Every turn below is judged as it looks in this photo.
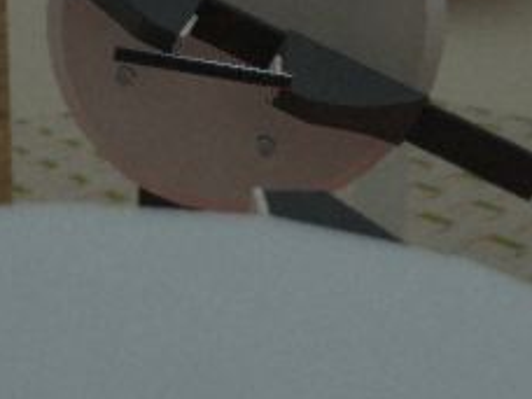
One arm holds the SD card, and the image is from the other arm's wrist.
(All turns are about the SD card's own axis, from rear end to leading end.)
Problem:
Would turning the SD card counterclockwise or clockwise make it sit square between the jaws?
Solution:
clockwise
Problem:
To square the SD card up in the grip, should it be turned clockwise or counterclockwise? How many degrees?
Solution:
clockwise, 17 degrees
